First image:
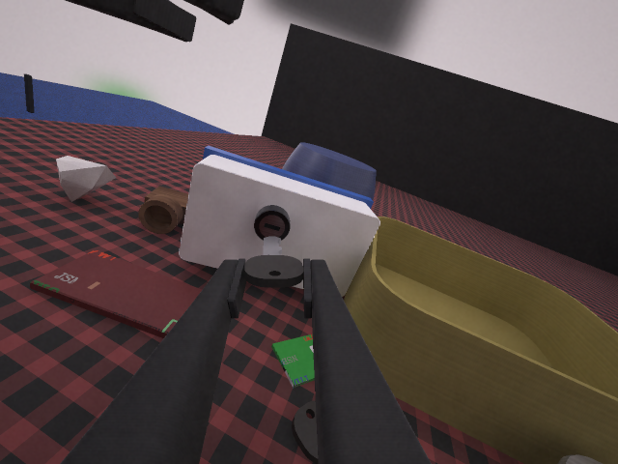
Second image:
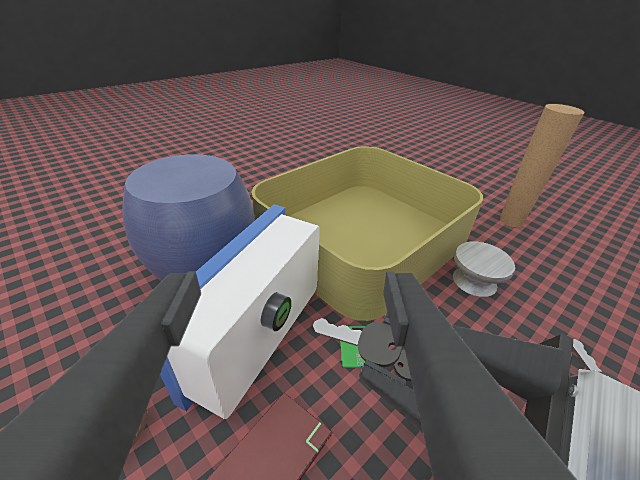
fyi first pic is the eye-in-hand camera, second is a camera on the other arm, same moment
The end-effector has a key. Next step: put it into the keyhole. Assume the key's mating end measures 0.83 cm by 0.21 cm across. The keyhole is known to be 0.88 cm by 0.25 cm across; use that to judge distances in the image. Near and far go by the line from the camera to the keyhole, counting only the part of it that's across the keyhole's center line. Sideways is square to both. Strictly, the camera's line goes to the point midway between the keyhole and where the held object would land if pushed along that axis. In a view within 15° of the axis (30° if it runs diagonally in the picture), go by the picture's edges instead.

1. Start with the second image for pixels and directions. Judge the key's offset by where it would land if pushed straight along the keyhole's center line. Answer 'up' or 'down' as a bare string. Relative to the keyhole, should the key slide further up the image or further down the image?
down
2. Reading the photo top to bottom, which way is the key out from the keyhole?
Toward the top
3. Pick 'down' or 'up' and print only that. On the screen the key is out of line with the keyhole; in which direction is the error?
up
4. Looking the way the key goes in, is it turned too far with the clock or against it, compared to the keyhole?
Against it
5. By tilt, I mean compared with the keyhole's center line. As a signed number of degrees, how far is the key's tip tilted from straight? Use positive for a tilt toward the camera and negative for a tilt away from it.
-6.7°
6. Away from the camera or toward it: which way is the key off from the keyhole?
toward
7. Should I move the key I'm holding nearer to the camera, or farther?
I should move it farther.
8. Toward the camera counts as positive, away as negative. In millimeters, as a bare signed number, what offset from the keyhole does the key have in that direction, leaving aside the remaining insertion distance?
2.2
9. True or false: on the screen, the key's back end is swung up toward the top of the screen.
True
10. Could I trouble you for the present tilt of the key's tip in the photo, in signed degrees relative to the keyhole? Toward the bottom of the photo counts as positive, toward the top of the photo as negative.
+5.7°
